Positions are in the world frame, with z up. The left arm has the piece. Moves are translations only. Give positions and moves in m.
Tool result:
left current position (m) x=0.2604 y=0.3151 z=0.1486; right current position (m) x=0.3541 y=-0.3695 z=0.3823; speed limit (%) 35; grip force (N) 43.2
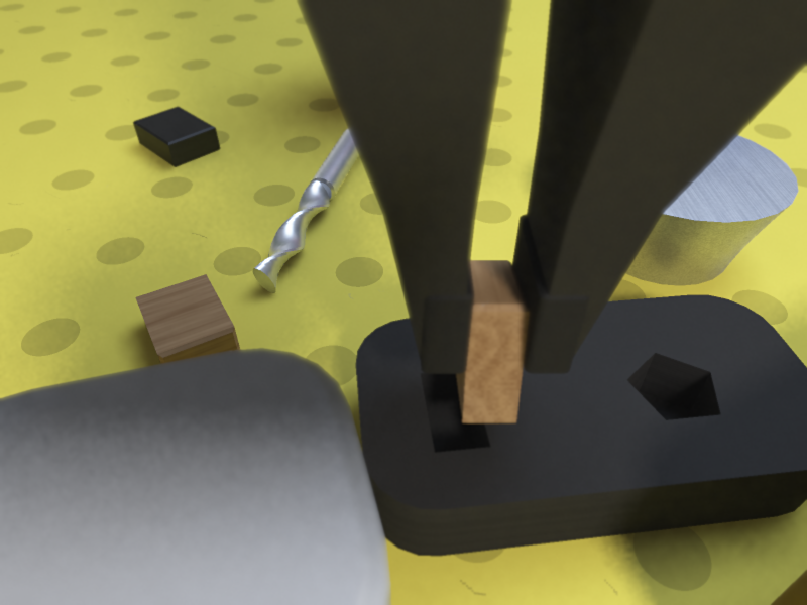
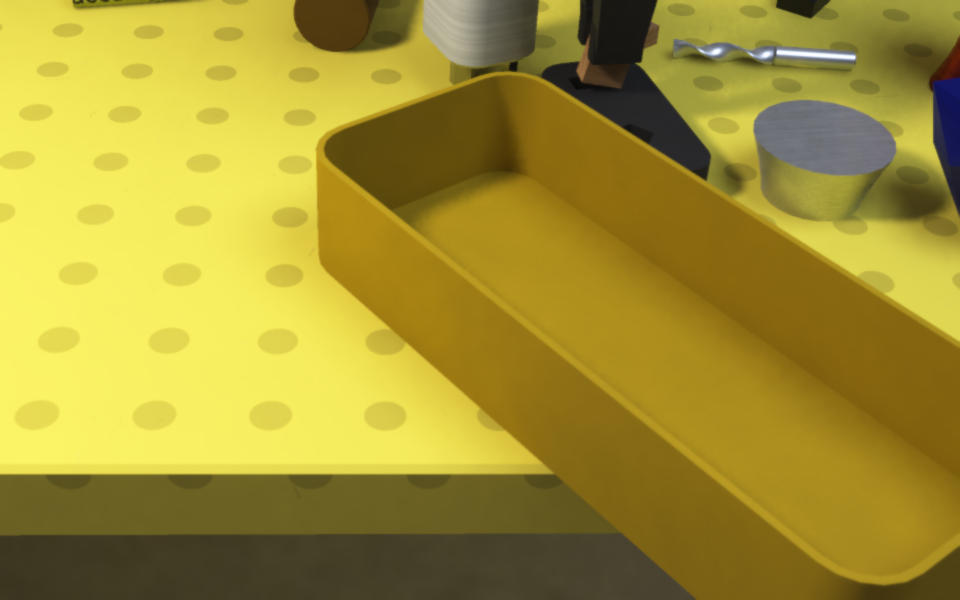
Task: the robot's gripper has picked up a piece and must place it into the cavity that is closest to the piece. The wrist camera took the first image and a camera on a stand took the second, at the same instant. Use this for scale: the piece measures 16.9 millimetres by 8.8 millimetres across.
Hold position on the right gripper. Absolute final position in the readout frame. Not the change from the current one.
x=0.3541 y=-0.3695 z=0.3823
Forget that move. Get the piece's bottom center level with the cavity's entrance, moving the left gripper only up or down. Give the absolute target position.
x=0.2604 y=0.3151 z=0.1456
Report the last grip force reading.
43.2 N
